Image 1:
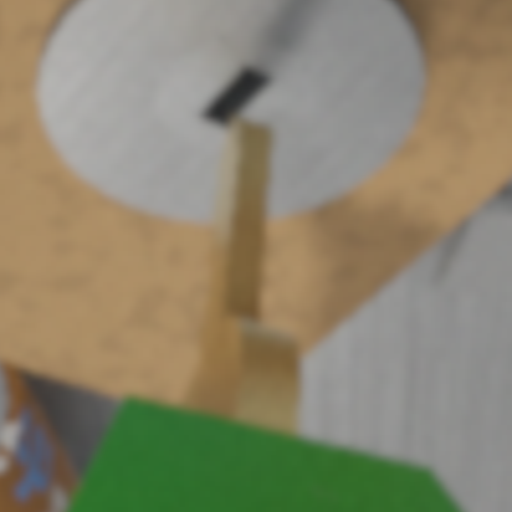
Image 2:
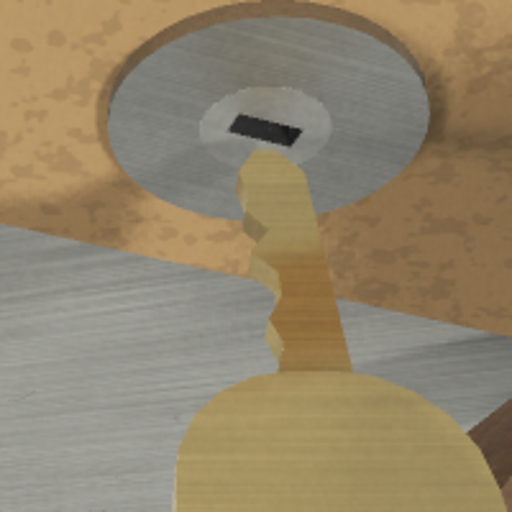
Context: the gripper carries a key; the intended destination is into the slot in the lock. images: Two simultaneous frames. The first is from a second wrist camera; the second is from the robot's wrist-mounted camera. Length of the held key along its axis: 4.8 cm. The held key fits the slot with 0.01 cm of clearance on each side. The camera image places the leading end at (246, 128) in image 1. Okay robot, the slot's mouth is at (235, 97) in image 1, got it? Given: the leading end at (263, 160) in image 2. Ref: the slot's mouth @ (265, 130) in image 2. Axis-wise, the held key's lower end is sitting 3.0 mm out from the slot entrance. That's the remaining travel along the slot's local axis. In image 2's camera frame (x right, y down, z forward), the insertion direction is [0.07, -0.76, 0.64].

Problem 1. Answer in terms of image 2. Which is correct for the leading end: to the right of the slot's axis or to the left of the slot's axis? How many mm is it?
0.4 mm left
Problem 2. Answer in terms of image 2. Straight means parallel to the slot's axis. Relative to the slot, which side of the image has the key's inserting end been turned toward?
Left
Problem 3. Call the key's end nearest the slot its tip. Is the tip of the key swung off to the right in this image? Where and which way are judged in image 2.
No.
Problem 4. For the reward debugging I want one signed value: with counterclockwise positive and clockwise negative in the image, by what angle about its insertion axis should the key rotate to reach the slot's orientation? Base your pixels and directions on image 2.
-17°
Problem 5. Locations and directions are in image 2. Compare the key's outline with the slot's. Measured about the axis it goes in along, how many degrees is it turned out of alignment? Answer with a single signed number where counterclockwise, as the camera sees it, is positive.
+17 degrees
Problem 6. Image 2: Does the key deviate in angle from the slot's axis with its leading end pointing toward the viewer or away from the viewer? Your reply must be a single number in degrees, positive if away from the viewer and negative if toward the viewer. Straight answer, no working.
8
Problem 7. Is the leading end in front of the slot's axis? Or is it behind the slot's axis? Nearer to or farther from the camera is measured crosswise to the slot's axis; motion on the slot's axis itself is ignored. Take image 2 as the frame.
Behind
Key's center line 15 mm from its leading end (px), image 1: (233, 263)
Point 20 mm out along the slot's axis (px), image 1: (254, 297)
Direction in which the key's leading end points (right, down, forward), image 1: [-0.02, -0.69, 0.72]
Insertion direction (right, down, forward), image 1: [-0.14, -0.77, 0.63]
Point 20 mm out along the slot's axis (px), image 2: (277, 314)
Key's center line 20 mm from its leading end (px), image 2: (297, 329)
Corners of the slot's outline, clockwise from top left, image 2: (238, 113), (303, 129), (290, 147), (226, 131)
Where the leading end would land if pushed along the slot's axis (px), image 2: (261, 135)
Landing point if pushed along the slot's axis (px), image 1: (243, 101)
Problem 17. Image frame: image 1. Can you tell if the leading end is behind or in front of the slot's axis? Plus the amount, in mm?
0.5 mm behind
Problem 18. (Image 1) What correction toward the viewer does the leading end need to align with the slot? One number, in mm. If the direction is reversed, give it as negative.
0.5
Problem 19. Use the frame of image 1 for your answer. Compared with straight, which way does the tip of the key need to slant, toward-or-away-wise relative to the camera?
Toward the camera
